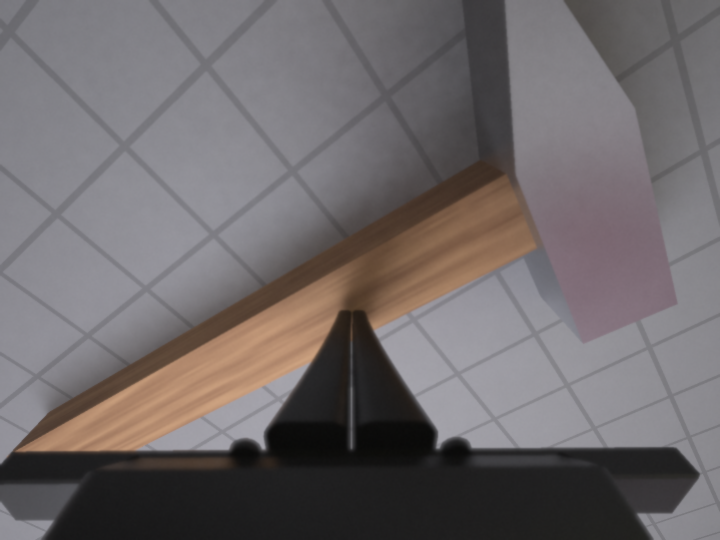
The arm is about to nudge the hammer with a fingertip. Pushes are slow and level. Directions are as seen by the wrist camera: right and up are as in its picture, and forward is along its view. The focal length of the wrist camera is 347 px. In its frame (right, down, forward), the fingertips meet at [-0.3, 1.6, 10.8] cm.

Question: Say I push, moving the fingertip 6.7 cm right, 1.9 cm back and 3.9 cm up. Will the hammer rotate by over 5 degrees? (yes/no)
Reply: no

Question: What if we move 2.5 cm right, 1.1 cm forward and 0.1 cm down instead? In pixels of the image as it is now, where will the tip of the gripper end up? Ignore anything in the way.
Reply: [425, 319]

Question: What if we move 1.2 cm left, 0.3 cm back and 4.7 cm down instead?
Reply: [312, 475]

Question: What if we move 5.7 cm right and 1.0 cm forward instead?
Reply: [519, 316]
